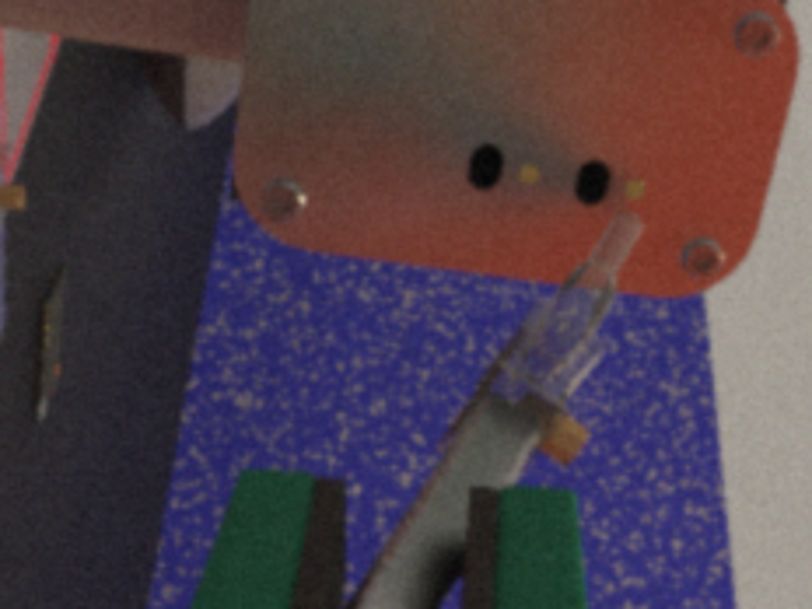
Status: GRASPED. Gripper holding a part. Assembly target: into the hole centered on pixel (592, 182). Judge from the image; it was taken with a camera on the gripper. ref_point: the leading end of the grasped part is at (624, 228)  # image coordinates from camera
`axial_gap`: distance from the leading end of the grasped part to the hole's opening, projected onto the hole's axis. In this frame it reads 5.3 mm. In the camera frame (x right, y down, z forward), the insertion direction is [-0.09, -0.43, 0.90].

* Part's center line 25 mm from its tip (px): (543, 361)
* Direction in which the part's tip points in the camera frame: [0.33, -0.53, 0.78]
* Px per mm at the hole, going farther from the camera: 8.8
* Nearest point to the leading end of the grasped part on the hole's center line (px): (598, 201)
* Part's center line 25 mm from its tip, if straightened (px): (661, 335)
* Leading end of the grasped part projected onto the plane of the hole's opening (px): (618, 209)
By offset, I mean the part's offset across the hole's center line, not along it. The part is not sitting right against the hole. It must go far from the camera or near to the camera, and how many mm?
Near to the camera, by 3.8 mm.
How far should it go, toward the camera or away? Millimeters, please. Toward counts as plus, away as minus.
+3.8 mm
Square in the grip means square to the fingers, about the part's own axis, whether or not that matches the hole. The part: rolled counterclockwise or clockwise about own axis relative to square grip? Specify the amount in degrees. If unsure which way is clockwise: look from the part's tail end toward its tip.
25° clockwise
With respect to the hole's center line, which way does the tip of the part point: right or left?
Right
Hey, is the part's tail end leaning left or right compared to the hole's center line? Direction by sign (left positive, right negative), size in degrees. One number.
26
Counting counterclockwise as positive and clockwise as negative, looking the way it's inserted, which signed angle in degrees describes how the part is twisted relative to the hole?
-20°
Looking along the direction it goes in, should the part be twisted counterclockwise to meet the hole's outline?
Yes.
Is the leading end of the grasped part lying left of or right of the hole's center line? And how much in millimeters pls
1.7 mm right
